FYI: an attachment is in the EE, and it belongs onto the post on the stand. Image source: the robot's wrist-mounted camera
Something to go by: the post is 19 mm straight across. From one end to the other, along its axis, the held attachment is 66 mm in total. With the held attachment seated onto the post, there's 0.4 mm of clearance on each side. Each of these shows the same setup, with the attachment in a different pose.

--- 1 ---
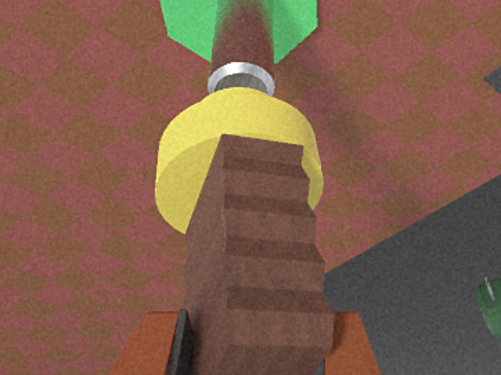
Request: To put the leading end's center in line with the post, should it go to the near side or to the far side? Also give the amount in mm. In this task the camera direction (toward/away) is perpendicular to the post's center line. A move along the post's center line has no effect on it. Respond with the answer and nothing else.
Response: far side, 5 mm

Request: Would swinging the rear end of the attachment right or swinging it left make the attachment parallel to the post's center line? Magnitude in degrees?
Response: left, 4°

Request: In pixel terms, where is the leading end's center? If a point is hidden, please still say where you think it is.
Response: (237, 121)

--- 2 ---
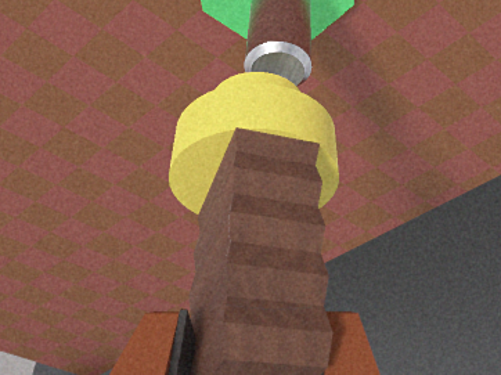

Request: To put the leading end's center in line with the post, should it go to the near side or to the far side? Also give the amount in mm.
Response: far side, 5 mm

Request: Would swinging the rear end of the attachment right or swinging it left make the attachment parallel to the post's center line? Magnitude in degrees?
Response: left, 2°

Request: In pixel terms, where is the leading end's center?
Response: (257, 103)

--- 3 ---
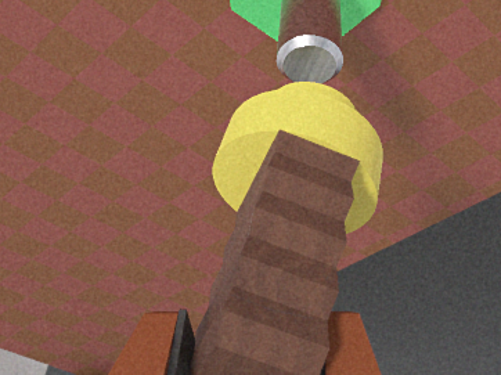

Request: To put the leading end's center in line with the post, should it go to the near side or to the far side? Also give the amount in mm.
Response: far side, 1 mm

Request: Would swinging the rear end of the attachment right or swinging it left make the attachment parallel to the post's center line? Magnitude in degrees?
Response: right, 10°

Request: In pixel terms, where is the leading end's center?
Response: (313, 114)

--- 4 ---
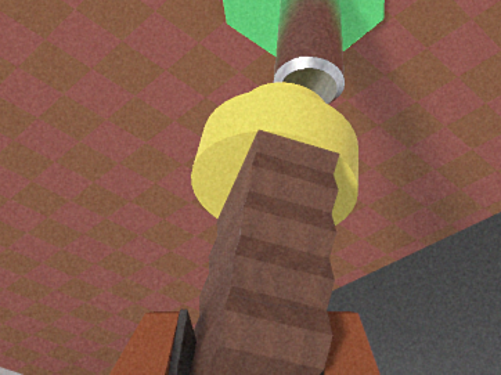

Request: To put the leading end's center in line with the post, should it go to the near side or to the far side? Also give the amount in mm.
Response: near side, 2 mm

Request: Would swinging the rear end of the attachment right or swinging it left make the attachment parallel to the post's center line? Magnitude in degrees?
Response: right, 4°

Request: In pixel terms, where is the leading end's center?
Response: (285, 115)

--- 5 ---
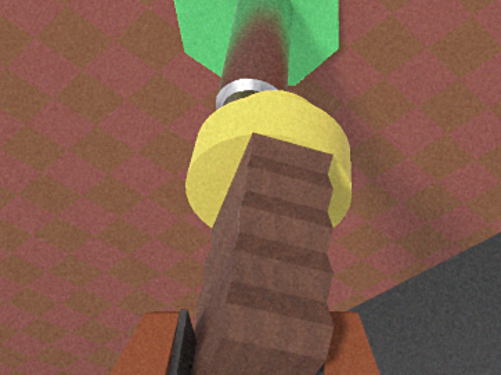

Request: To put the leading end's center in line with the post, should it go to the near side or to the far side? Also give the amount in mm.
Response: far side, 1 mm

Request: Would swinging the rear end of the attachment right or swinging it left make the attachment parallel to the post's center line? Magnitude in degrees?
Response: right, 1°

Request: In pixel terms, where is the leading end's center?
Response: (276, 124)
